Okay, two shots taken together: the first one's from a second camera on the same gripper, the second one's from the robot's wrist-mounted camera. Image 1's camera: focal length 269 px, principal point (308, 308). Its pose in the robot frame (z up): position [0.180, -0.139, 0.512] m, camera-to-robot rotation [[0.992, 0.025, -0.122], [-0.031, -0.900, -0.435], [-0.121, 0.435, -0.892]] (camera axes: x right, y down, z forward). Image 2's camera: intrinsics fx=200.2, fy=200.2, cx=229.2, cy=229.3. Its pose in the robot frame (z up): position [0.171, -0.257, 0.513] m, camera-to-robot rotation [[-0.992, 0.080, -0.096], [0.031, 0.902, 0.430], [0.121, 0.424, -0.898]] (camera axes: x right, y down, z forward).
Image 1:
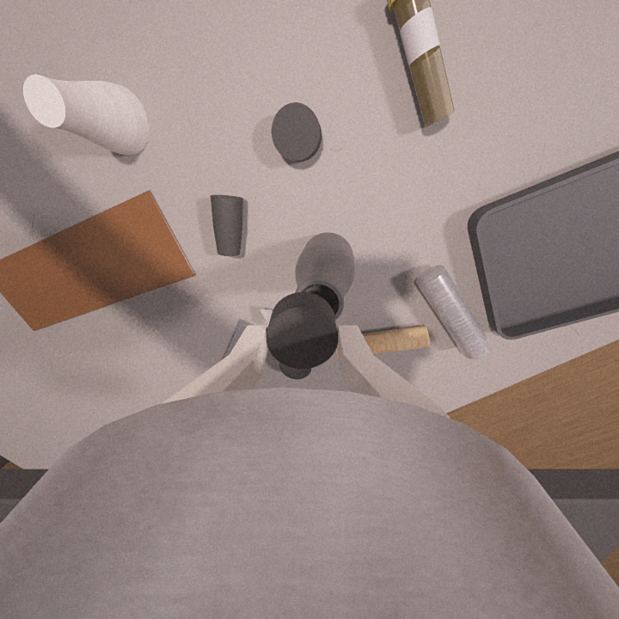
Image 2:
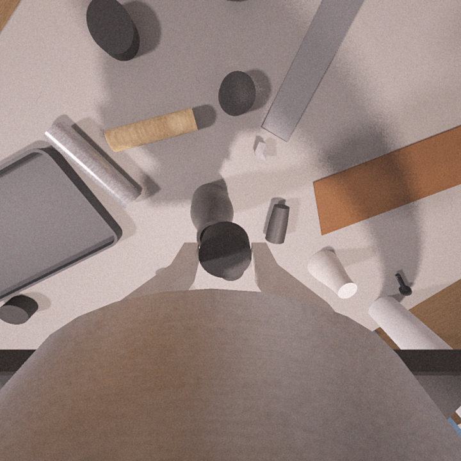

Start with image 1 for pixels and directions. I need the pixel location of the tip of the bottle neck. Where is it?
(318, 304)

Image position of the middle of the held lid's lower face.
(302, 321)

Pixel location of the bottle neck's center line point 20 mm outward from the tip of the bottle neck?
(313, 324)

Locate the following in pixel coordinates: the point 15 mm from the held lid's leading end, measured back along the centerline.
(302, 339)

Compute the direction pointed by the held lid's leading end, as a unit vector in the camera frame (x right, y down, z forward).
[0.00, -0.43, 0.90]

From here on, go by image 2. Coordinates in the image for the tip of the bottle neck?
(215, 238)

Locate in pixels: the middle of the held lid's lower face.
(225, 242)

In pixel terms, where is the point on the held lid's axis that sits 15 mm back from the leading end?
(225, 256)

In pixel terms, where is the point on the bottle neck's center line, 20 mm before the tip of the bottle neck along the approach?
(217, 254)

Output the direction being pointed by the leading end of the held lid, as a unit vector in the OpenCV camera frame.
[0.00, -0.43, 0.90]

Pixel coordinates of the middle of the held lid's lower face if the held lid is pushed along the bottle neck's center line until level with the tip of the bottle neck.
(223, 233)

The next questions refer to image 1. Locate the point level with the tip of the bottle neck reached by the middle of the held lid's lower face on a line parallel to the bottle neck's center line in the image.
(306, 309)

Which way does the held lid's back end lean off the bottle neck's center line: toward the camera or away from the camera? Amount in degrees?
Toward, 2°

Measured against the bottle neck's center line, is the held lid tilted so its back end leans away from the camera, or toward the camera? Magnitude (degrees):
Toward, 2°

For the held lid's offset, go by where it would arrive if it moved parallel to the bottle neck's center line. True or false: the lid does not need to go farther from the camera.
True

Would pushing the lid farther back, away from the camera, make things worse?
Yes

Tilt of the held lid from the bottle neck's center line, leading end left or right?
Left

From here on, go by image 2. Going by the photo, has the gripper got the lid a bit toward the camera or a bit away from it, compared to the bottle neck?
A bit toward the camera, 2 mm.

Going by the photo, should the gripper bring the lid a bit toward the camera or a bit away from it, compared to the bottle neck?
A bit away from the camera, 2 mm.
